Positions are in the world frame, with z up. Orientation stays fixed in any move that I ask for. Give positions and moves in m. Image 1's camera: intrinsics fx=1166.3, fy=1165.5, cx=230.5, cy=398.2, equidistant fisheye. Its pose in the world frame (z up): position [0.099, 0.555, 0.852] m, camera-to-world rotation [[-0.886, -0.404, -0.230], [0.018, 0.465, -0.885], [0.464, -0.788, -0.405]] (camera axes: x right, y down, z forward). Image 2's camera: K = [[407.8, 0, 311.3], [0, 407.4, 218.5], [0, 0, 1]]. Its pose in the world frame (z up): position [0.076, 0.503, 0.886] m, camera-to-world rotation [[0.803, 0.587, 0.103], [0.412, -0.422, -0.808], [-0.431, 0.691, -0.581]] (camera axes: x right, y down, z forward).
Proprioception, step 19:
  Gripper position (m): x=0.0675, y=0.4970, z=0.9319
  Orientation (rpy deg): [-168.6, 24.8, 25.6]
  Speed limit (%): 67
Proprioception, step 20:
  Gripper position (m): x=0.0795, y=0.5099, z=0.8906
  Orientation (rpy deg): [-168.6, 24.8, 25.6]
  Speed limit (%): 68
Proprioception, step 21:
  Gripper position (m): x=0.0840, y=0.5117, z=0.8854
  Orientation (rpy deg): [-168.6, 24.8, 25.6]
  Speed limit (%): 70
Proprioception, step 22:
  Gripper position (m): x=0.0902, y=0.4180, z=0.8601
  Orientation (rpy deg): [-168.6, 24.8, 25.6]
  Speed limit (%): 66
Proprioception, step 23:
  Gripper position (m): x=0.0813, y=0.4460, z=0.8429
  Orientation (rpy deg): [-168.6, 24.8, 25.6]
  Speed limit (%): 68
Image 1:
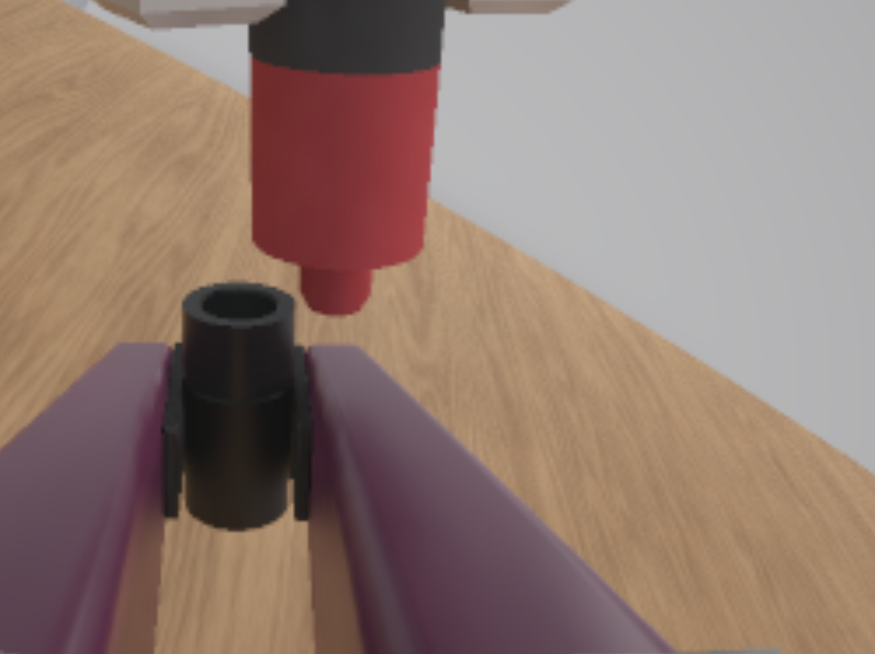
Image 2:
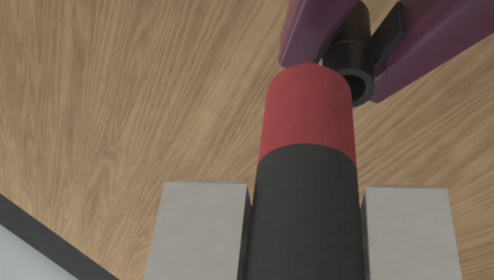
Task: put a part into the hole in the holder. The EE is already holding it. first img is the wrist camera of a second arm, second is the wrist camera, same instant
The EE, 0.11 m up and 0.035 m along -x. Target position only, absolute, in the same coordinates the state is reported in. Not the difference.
x=0.0463, y=0.4460, z=0.9529
